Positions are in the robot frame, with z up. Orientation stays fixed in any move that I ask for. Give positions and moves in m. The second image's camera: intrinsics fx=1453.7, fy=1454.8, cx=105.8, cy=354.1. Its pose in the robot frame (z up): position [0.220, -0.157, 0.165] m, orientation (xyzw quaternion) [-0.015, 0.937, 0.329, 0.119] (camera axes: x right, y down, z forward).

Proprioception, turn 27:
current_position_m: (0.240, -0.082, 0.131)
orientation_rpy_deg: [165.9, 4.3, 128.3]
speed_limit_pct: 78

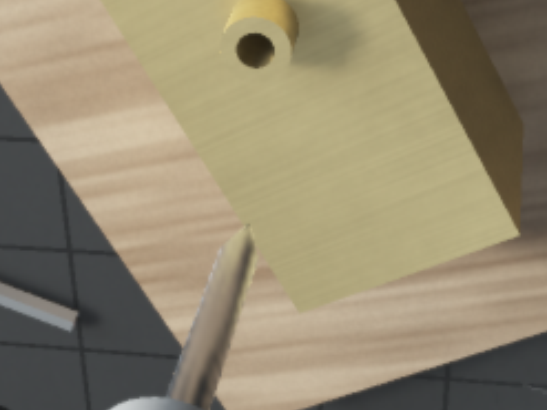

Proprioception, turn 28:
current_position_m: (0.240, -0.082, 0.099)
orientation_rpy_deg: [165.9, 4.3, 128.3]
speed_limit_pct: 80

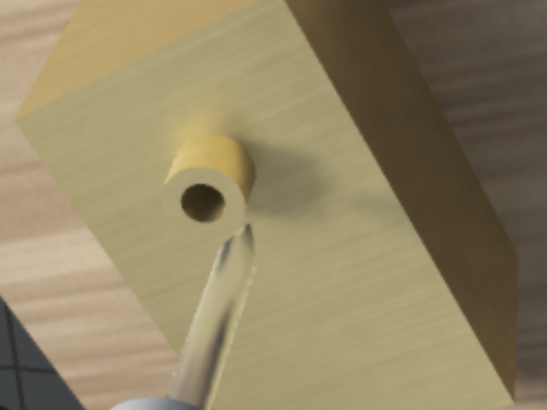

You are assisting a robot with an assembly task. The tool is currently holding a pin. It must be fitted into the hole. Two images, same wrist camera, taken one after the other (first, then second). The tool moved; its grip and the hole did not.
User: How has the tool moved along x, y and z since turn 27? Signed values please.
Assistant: (0.000, 0.000, -0.032)

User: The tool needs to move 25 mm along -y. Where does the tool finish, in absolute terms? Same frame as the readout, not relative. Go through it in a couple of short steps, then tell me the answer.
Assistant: Now at (0.240, -0.082, 0.099)
Move by (0.000, -0.025, 0.000)
x: 0.240 + 0.000 = 0.240
y: -0.082 - 0.025 = -0.107
z: 0.099 + 0.000 = 0.099
So: (0.240, -0.107, 0.099)

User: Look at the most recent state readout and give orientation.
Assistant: [165.9, 4.3, 128.3]
